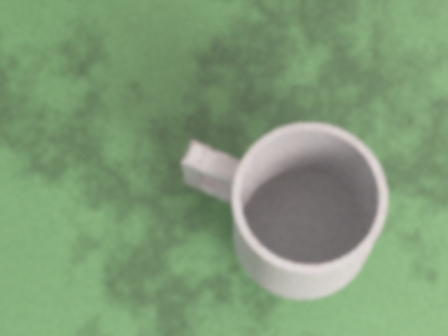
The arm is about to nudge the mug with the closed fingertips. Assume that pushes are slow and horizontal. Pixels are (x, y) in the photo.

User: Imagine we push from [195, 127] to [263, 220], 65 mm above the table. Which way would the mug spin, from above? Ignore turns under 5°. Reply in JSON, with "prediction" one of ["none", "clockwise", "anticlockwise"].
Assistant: {"prediction": "anticlockwise"}

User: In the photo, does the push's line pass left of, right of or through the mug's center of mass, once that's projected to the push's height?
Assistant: Left of it

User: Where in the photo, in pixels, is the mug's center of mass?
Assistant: [293, 212]

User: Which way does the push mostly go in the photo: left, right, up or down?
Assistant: down
